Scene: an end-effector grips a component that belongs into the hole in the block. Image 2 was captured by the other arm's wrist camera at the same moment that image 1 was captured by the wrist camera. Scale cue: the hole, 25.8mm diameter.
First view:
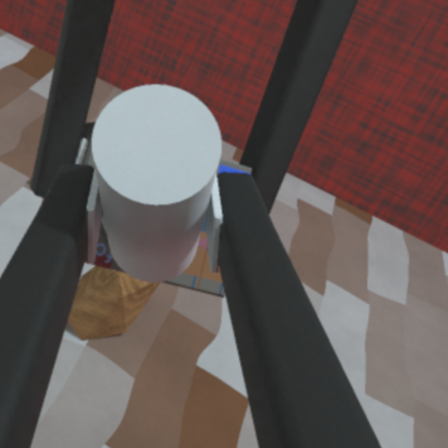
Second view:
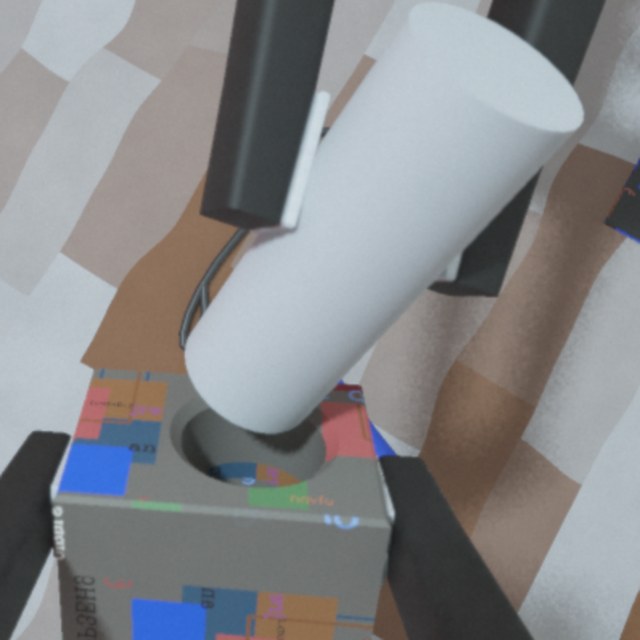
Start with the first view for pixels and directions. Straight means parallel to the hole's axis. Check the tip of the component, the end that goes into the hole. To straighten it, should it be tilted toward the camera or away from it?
Toward the camera
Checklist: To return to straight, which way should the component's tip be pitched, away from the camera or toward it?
The tip should be pitched 25° toward the camera.
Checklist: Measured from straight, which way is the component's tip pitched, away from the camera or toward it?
The tip is pitched 25° away from the camera.
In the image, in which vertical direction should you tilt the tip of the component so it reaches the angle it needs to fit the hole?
Up
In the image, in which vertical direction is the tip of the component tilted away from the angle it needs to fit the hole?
Down
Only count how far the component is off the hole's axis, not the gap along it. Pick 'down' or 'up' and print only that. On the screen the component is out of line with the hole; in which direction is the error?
down
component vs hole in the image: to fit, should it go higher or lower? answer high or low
high
